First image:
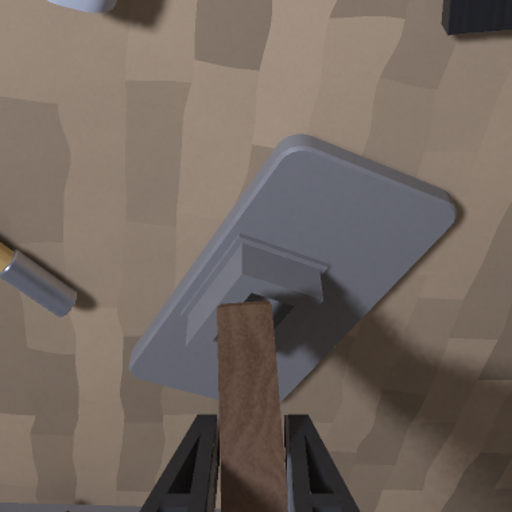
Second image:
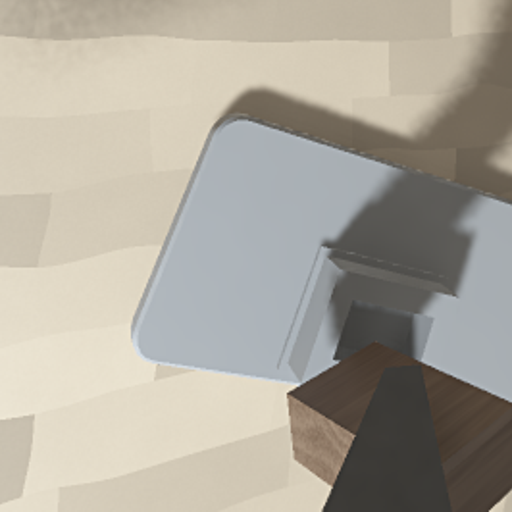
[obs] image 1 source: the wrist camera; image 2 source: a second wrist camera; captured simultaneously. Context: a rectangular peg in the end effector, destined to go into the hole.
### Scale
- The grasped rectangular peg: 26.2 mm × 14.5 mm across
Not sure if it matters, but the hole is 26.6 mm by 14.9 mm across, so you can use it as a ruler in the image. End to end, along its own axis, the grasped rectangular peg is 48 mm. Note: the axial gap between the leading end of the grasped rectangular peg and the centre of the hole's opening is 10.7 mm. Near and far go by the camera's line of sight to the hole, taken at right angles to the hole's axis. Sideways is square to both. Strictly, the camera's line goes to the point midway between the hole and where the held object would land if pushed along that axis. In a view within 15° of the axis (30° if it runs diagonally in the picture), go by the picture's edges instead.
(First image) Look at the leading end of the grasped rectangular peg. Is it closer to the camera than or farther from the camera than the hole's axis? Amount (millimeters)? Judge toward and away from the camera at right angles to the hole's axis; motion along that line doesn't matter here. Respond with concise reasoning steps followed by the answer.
The first image: tip at [244, 318], hole at [252, 324]
The second image: tip at [333, 395], hole at [385, 338]
Let g be the gap along the axis, d the offset away from the first image's camera, and s the offset to the right in the first image
s ≈ -2.4 mm
In the first image it looks -1.5 mm out along the axis: 0.84 g + 0.54 d = -1.5
In the second image it looks -17.0 mm across the axis (right is positive): 0.81 d + 0.59 s = -17.0
Solving: g = 10.6 mm, d = -19.2 mm
Answer: 19.2 mm closer
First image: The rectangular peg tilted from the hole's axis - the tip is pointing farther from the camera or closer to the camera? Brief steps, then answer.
If it were straight, the rectangular peg would be seen about 57° from end-on
It's seen about 72° from end-on
Its tail end leans 72 - 57 = 15° farther from the camera, so its tip points closer to the camera
Answer: Closer
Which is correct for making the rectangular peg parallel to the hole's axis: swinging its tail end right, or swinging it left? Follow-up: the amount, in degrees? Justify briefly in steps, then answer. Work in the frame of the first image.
Tip at [244, 318]
30 mm back along its center line: [251, 449]
If it were straight, that would be at [244, 437]
The difference has a component of 6.9 px right
At about 4.16 px/mm, that's 6.9 / 4.16 = 1.7 mm
Its tail end leans asin(1.7 / 30) = 3° that way, so its tip points left
Answer: 3 degrees left
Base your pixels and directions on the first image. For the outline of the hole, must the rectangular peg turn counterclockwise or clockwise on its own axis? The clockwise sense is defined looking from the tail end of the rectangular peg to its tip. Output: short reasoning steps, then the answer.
Across its tip, its midline runs from [222, 319] to [265, 316]
Matched to the hole, that would run from [225, 316] to [263, 320]
So it's rolled about 28° counterclockwise
Answer: Clockwise
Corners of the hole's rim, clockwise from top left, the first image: [251, 292], [294, 306], [253, 353], [212, 341]
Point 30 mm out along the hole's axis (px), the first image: [253, 430]
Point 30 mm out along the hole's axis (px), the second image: [441, 395]
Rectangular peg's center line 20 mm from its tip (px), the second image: [387, 425]
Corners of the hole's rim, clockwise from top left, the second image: [352, 299], [434, 317], [416, 374], [332, 360]
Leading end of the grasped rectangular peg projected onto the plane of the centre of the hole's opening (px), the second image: [318, 373]
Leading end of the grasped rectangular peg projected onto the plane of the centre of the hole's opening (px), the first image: [244, 284]
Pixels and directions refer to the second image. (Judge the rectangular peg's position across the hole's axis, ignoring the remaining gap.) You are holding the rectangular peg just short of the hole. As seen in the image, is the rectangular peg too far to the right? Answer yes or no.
No
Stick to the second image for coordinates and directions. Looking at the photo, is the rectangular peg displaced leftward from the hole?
Yes
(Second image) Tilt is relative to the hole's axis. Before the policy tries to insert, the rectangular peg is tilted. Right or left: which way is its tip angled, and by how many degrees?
Left, 14 degrees
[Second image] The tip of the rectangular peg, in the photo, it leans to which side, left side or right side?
left
